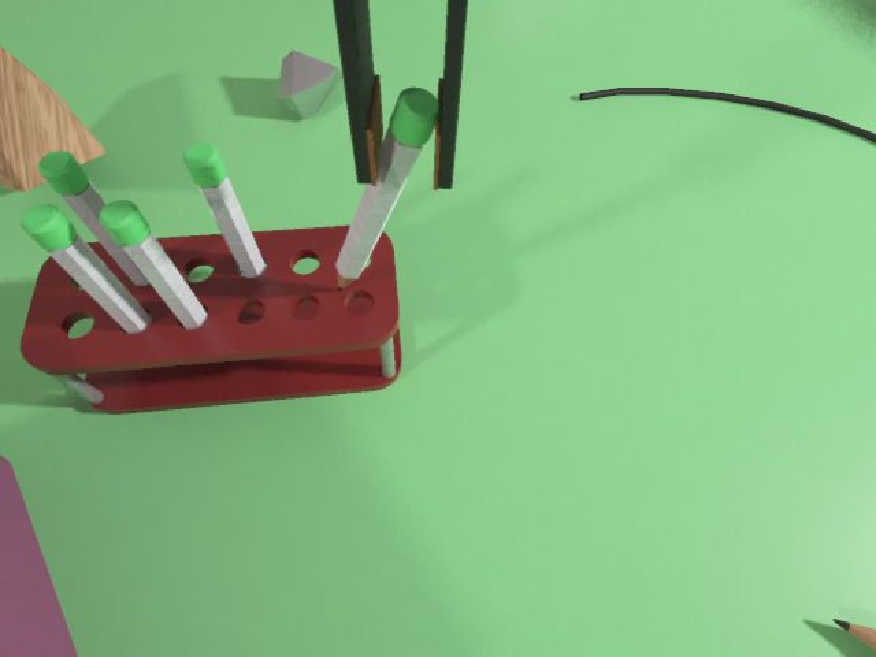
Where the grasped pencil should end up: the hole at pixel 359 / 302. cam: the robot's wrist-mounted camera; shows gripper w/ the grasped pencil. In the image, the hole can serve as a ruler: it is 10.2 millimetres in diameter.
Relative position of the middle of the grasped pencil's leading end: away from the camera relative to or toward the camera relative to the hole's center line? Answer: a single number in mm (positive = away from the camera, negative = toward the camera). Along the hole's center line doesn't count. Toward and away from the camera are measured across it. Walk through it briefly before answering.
Leading end at (339, 289), hole at (359, 302)
Gap along the axis ≈ 0.3 mm
Pushed straight in, it lands at (339, 290)
Its miss has a component of 15.7 px away from the camera
Scale that way ≈ 2.52 px/mm
Offset = 15.7 / 2.52 = 6.2 mm
Answer: 6.2

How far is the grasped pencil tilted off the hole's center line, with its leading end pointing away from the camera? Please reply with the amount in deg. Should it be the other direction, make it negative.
10

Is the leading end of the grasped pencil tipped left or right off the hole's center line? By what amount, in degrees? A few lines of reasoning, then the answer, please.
Leading end at (339, 289)
50 mm back along its center line: (374, 210)
If it were straight, that would be at (316, 187)
The difference has a component of 52.4 px right
At about 3.88 px/mm, that's 52.4 / 3.88 = 13.5 mm
Its tail end leans asin(13.5 / 50) = 16° that way, so its leading end points left
Answer: left, 16°
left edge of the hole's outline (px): (344, 305)
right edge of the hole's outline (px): (374, 299)
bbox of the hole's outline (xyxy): [344, 289, 374, 315]
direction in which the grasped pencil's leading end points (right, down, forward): [-0.34, 0.35, 0.87]
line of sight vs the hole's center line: 31°
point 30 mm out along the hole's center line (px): (349, 249)
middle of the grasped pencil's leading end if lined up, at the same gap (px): (359, 302)
